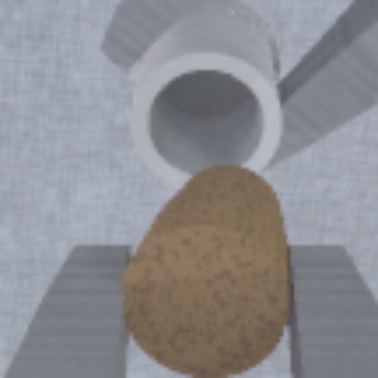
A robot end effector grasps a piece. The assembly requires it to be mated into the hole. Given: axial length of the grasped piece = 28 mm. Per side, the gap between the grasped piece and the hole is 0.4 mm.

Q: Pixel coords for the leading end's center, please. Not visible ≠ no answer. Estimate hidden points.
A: [228, 214]
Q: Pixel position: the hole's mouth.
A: [206, 124]
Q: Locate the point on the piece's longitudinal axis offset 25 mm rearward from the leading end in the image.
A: [207, 291]
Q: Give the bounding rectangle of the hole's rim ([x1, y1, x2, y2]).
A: [148, 69, 264, 176]
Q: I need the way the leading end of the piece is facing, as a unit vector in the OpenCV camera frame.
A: [0.12, -0.28, 0.95]
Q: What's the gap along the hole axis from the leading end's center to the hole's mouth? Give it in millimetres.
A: 29.7 mm
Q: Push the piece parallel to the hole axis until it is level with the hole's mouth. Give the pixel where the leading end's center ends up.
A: [225, 137]
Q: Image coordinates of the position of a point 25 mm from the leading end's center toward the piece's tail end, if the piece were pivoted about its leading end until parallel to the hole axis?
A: [231, 304]
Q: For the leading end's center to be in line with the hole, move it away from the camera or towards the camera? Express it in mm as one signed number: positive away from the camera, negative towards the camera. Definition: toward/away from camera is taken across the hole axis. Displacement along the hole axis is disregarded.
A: -2.7
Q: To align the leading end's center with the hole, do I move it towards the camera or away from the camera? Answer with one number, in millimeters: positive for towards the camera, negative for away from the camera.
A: 2.7
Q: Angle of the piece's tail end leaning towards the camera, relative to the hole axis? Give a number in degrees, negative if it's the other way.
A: 4.5
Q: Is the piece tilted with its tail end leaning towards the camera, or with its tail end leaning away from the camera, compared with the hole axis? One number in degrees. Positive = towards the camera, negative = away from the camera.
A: 4.5
